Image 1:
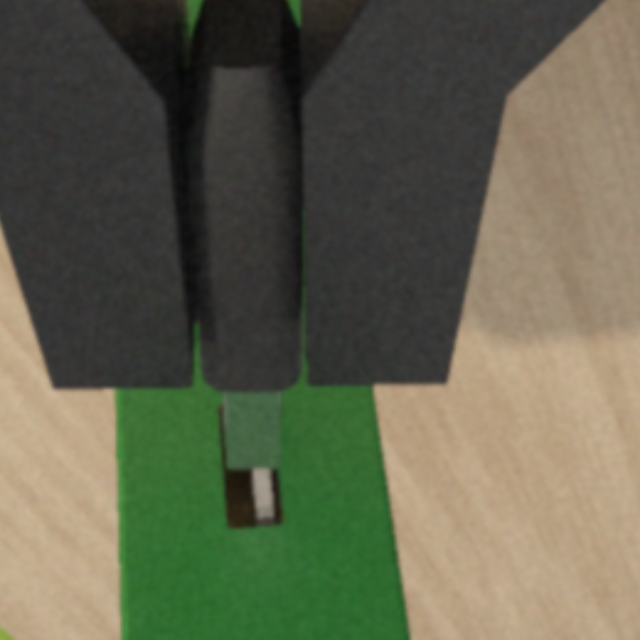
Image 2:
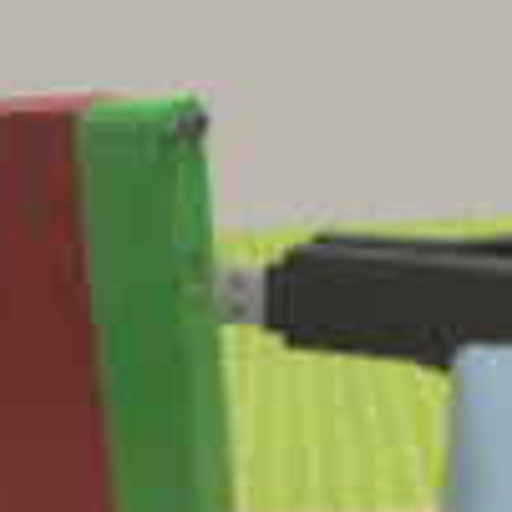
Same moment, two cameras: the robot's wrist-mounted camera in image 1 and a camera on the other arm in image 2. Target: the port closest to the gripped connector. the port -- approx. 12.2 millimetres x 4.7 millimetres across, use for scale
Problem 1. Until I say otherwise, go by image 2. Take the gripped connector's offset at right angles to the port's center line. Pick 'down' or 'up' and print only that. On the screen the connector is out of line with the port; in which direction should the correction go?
up
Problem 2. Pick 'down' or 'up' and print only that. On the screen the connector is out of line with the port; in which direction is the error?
down
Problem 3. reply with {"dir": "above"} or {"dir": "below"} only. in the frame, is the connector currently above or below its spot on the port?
{"dir": "below"}
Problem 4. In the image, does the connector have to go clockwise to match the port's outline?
No.
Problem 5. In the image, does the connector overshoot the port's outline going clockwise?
Yes.
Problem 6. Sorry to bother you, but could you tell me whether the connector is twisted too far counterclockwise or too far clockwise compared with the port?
Clockwise
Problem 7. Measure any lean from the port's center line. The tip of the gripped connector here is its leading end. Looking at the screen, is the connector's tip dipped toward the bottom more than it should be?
No
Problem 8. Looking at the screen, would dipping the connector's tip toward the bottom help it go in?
Yes
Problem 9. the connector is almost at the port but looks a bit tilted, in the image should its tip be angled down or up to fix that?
its tip should be angled down.
